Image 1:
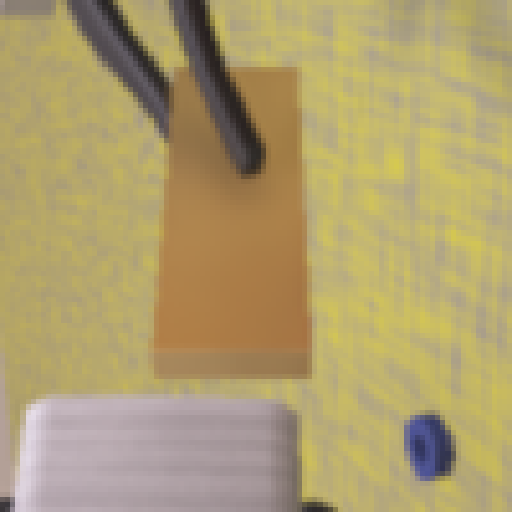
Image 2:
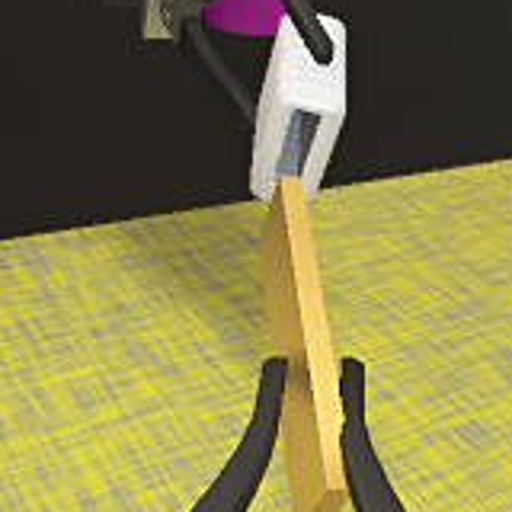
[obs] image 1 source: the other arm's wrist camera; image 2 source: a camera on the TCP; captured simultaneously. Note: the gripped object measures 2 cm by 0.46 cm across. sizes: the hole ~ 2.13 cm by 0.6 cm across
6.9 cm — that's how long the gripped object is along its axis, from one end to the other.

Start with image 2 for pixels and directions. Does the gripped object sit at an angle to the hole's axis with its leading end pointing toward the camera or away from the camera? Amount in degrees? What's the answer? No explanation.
2° toward

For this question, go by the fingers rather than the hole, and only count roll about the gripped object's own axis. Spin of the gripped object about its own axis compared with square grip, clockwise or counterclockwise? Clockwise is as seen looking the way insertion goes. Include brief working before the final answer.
Across its leading end, its midline runs from (268,207) to (289,209)
Square in the fingers, that would run from (267,209) to (289,207)
So it's rolled about 18° clockwise
Answer: clockwise

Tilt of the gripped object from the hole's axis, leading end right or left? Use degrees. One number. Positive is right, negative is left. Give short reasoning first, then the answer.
Leading end at (278,208)
50 mm back along its center line: (309,414)
If it were straight, that would be at (264,410)
The difference has a component of 44.7 px right
At about 5.66 px/mm, that's 44.7 / 5.66 = 7.9 mm
Its back end leans asin(7.9 / 50) = 9° that way, so its leading end points left
Answer: -9

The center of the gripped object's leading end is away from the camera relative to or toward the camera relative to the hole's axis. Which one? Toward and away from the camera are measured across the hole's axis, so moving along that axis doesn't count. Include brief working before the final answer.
Image 2: leading end at (278,208), hole at (295,151)
Image 1: leading end at (231,366), hole at (150,420)
Let g be the gap along the axis, d the offset away from image 2's camera, and s the offset to the right in image 2
s ≈ -2.8 mm
In image 2 it looks 12.2 mm out along the axis: 0.66 g + 0.75 d + 0.01 s = 12.2
In image 1 it looks 9.7 mm across the axis (right is positive): 0.99 d - 0.11 s = 9.7
Solving: g = 7.7 mm, d = 9.5 mm
Answer: away
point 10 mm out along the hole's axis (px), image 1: (154,356)
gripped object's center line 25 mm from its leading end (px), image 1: (233,244)
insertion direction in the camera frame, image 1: [-0.02, 0.81, -0.59]
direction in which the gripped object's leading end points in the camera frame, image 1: [-0.02, 0.70, -0.71]
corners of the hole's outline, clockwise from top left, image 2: (293,109), (322,116), (297,189), (270,184)
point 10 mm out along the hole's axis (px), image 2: (293,184)
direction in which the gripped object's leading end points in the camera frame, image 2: [-0.17, -0.79, 0.59]
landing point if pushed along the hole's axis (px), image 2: (280,183)
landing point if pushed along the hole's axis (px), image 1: (231,416)

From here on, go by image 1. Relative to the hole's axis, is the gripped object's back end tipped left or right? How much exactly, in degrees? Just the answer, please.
0°
